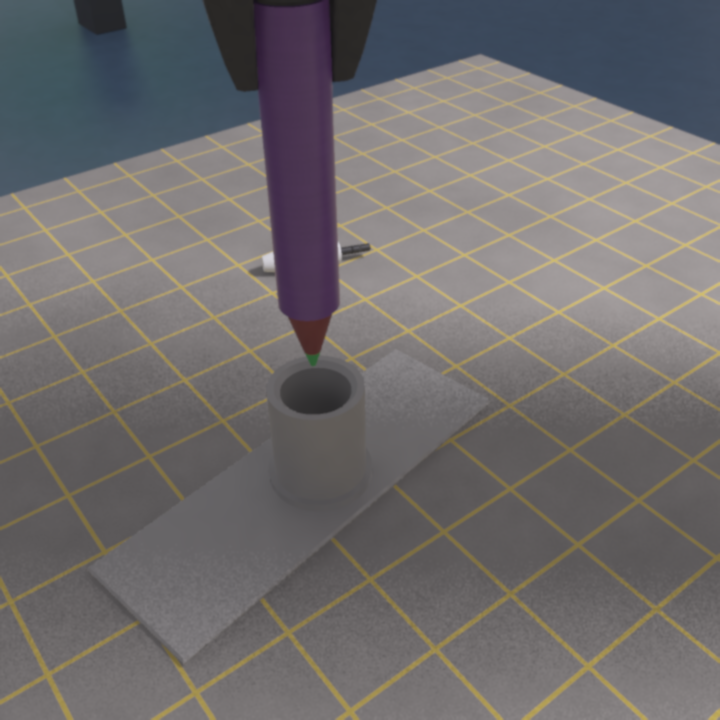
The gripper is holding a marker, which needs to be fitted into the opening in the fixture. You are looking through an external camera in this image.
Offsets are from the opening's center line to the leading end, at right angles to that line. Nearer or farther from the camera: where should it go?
nearer
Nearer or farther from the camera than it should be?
farther
